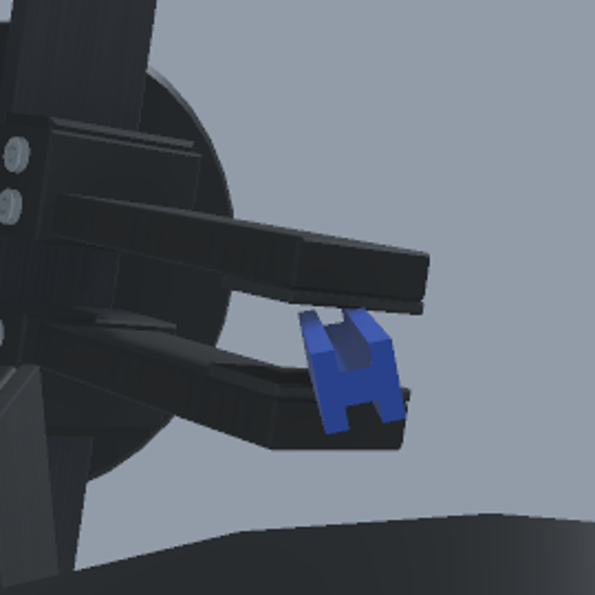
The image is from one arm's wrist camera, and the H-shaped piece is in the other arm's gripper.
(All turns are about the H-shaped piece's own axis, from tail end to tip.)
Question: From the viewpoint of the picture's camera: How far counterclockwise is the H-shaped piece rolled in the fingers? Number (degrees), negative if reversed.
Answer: +19
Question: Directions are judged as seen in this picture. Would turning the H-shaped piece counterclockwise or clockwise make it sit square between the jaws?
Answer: Clockwise
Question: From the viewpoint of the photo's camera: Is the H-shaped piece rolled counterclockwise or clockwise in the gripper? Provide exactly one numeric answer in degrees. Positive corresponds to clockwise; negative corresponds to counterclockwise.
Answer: -19
